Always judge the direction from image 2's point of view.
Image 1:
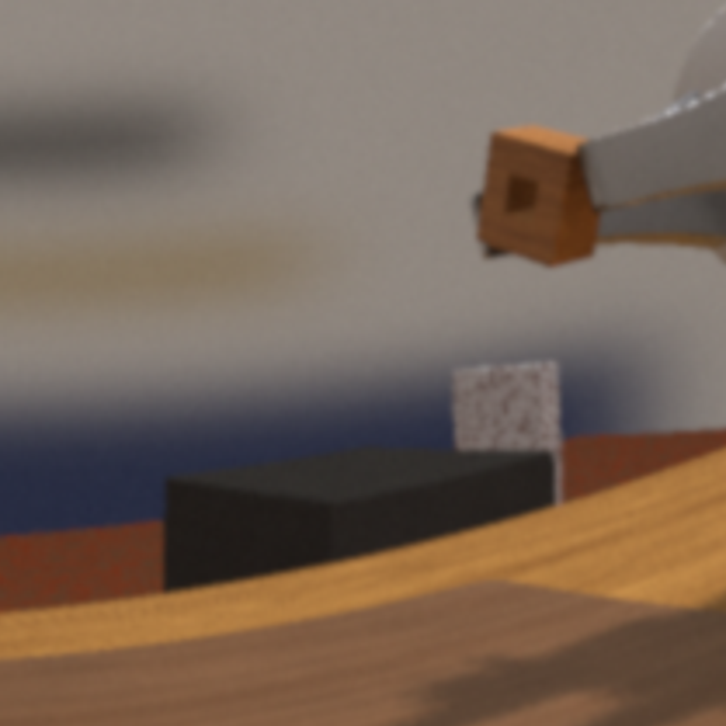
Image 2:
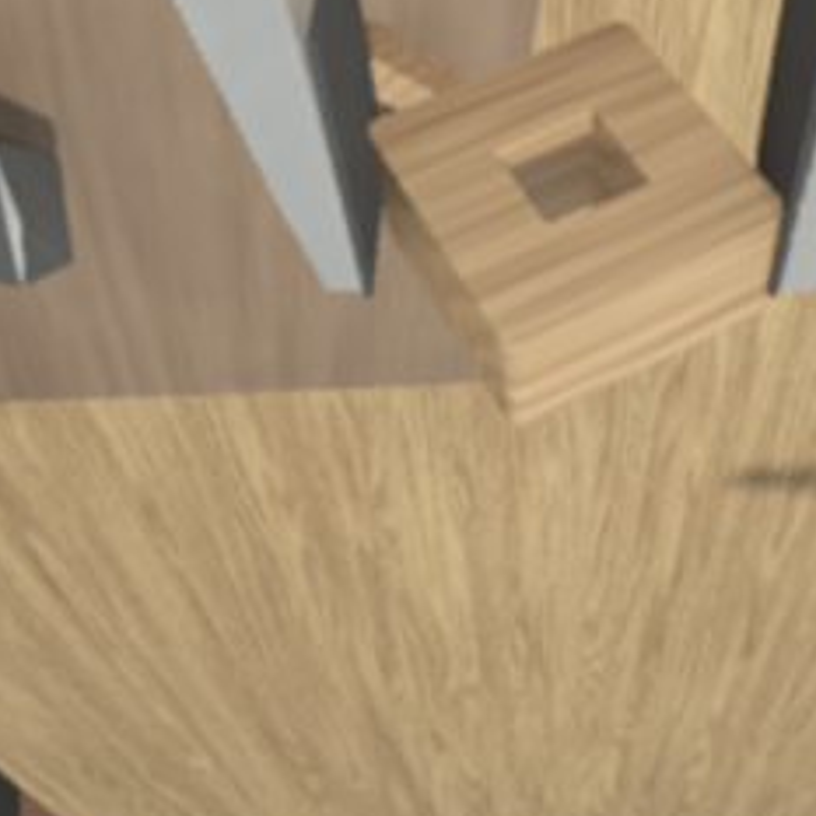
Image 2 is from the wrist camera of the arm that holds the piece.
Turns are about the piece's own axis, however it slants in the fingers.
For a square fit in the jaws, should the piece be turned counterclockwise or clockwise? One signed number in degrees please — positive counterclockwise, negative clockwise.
-30
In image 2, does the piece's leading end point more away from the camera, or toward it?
Away
